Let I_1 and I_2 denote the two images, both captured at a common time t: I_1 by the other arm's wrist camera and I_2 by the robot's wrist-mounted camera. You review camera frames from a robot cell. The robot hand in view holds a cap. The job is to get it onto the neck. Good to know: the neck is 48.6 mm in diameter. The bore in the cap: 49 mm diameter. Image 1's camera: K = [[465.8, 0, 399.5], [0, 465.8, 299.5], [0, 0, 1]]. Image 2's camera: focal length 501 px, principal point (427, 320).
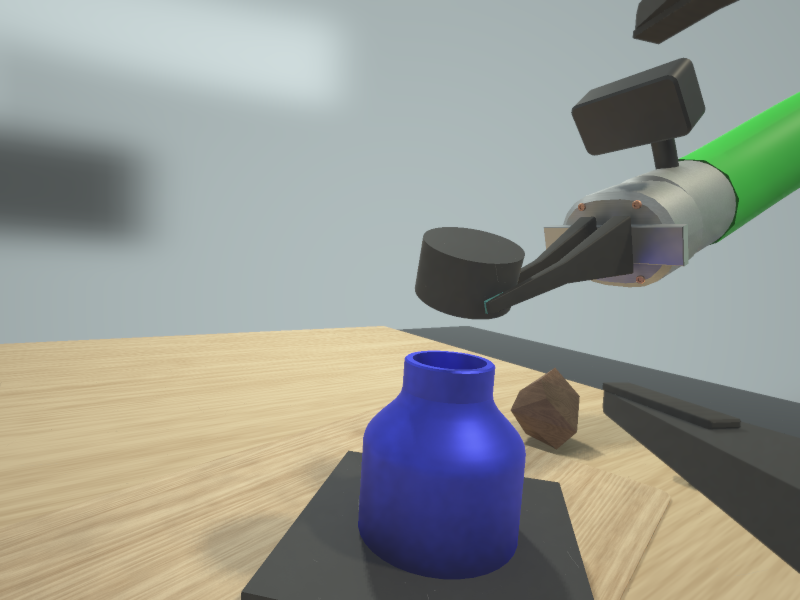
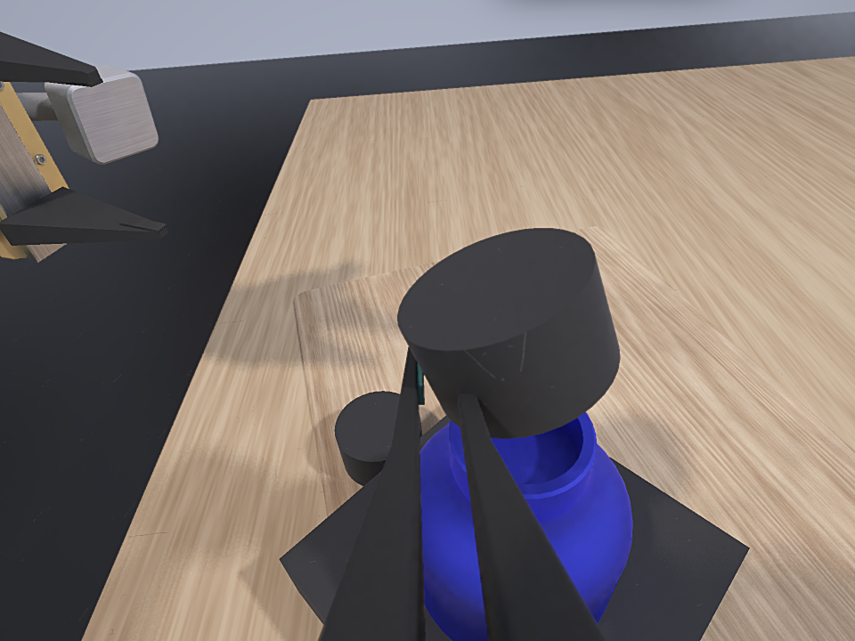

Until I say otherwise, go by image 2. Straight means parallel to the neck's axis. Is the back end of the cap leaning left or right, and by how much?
Left, 20°
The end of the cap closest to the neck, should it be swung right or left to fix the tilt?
It should be swung left.
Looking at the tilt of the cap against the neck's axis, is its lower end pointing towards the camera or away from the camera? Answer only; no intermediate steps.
towards
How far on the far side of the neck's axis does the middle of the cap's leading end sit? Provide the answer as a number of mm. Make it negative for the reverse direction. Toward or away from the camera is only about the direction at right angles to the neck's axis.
-4.3
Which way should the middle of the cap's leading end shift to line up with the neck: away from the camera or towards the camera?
away
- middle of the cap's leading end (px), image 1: (462, 296)
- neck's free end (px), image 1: (449, 360)
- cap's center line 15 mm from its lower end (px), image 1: (468, 270)
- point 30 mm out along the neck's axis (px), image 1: (453, 304)
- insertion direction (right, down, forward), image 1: [-0.07, 0.99, 0.10]
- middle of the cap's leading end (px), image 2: (524, 367)
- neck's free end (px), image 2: (521, 430)
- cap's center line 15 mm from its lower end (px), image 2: (507, 326)
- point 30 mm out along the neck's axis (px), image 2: (527, 368)
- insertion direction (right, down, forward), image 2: [0.06, 0.75, 0.66]
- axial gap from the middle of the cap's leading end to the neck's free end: 34.8 mm
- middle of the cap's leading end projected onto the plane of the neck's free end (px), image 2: (517, 440)
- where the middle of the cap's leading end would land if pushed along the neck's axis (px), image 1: (457, 360)
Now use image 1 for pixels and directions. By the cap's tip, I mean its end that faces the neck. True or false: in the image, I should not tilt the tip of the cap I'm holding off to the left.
True
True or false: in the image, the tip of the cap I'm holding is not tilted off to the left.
False
